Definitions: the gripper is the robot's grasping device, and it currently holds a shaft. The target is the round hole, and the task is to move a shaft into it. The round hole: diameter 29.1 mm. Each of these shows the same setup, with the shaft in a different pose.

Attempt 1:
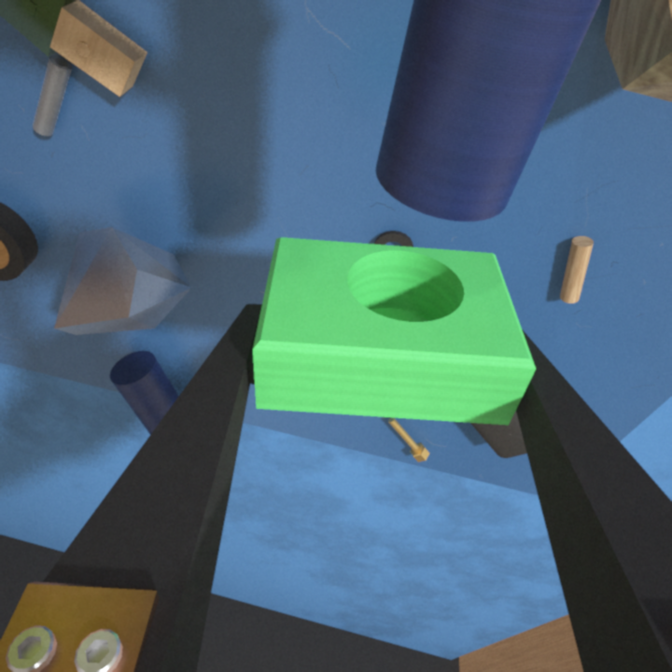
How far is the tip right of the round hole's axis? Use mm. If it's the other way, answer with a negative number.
3.2
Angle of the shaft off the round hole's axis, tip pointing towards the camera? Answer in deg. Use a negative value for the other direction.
-3
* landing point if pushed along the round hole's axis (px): (417, 292)
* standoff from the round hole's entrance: 29.1 mm

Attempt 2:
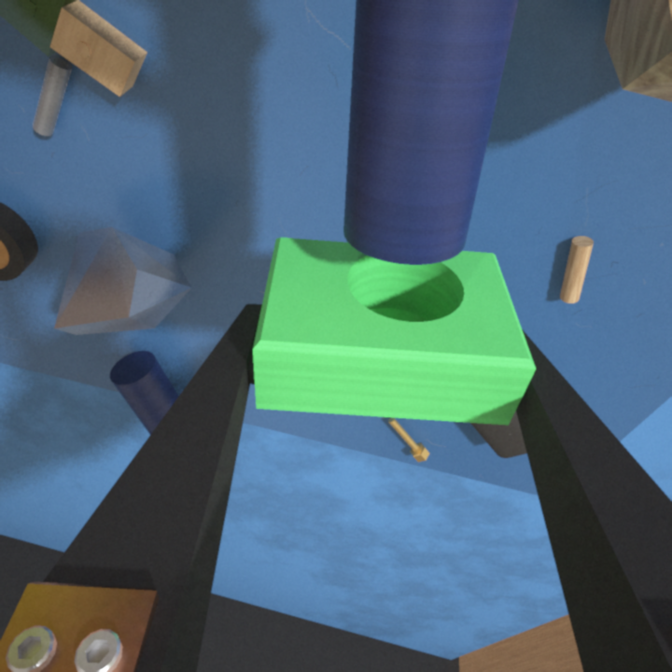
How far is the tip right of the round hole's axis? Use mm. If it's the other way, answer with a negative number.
-2.6
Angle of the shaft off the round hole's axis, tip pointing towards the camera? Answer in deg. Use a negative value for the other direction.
4
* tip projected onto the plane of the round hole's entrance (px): (395, 283)
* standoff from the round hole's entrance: 14.1 mm
